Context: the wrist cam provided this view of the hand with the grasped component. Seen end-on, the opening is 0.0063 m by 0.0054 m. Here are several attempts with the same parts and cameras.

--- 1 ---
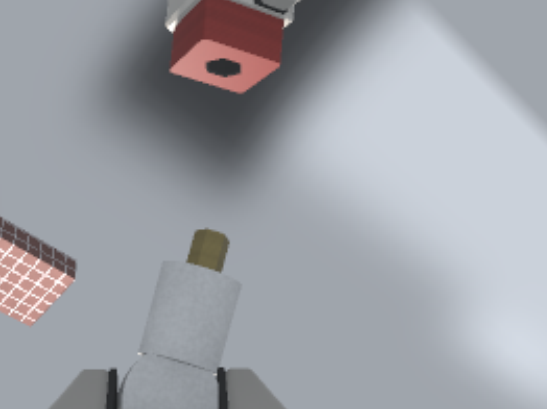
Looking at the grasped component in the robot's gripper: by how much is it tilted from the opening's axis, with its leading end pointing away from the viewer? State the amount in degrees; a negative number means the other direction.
+4

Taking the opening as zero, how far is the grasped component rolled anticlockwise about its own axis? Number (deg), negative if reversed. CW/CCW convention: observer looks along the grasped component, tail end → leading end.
+15

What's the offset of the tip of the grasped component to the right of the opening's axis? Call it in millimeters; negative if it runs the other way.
+1

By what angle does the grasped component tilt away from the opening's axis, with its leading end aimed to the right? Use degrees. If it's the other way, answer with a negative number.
+9
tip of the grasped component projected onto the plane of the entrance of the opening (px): [229, 62]

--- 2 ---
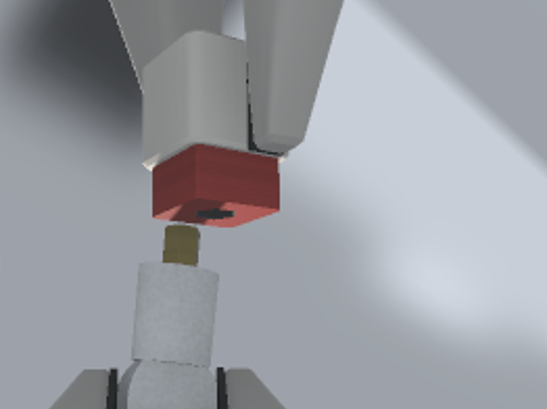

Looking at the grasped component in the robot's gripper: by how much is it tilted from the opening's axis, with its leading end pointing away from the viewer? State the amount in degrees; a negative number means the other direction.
+3

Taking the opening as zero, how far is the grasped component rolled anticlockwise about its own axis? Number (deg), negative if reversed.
+10

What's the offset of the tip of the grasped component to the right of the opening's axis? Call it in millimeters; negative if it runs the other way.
-5

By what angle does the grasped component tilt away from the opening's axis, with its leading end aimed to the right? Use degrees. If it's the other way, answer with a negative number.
+5
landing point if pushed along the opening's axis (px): [183, 226]

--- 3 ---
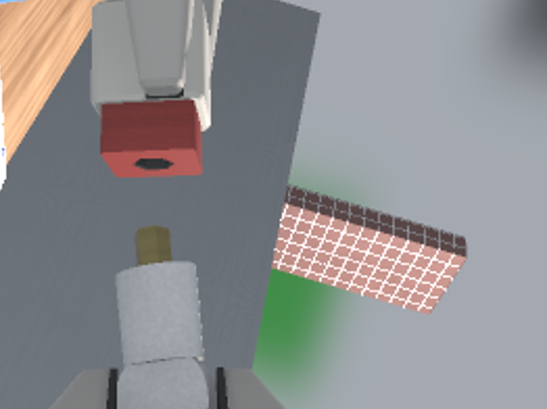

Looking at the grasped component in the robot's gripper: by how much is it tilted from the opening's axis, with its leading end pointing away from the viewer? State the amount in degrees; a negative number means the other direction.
+7

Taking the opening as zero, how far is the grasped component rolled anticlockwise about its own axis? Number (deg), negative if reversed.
+9

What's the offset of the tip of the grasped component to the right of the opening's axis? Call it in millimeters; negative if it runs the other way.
0

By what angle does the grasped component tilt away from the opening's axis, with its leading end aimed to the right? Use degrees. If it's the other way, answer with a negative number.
-5
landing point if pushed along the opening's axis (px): [151, 167]

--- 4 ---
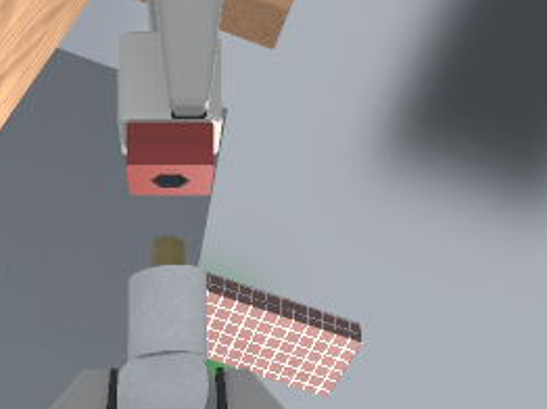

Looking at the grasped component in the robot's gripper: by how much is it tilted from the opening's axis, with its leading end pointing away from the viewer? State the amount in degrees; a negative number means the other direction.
+15

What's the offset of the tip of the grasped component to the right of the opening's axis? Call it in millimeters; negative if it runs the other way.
0

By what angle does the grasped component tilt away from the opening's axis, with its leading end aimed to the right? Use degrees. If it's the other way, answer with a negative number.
0
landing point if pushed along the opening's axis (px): [167, 177]

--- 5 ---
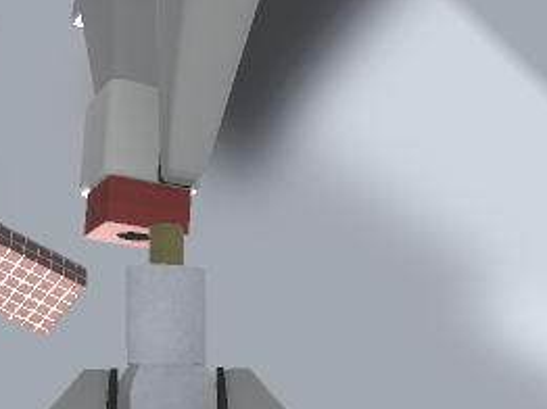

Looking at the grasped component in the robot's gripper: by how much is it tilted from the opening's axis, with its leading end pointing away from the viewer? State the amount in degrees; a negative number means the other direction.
-1

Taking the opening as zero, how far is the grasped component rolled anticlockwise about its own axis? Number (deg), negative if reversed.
-1

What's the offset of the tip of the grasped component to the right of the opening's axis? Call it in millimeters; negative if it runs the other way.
+5

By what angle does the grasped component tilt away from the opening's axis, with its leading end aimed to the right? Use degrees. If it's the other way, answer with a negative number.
-4
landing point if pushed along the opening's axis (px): [166, 223]

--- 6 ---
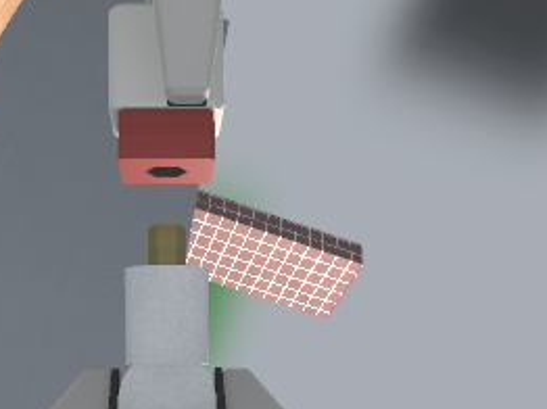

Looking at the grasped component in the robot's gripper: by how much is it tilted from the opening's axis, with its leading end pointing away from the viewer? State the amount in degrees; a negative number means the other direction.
0

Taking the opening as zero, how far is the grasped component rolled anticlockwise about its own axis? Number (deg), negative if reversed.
0

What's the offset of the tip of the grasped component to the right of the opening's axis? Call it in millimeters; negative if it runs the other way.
0

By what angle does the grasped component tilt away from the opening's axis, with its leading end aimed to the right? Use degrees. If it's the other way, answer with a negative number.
0
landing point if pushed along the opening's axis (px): [166, 172]

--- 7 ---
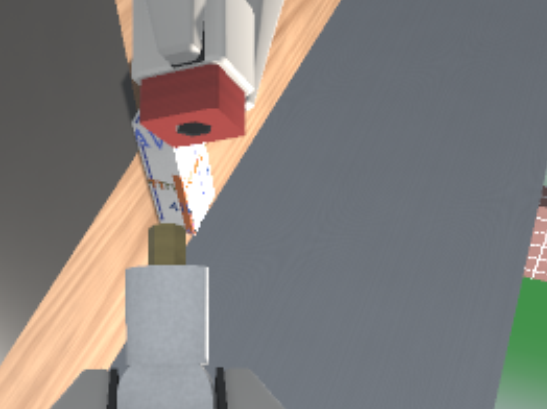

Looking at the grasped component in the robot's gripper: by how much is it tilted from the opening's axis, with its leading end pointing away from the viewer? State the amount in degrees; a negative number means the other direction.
-2

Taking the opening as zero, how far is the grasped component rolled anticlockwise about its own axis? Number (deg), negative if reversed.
-19

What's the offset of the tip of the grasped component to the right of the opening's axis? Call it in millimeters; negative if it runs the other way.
-4

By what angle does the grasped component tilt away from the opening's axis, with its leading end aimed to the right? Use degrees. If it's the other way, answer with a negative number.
-1
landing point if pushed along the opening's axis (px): [167, 103]

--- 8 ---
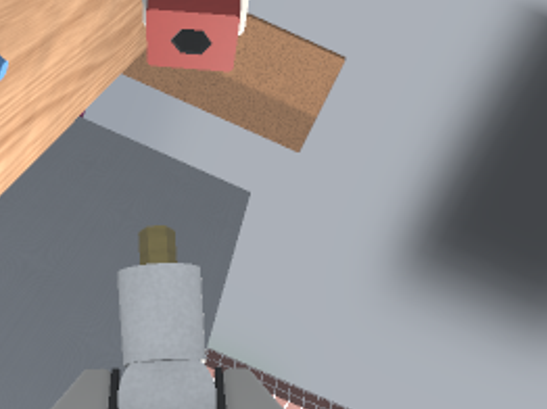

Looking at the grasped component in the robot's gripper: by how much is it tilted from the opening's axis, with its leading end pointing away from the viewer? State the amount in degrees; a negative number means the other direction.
-6

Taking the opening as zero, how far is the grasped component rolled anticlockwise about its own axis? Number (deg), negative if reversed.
0

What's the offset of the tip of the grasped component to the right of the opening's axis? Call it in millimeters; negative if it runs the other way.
-3

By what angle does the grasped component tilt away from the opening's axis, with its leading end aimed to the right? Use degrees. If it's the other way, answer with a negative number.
-9
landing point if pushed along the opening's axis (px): [171, 75]
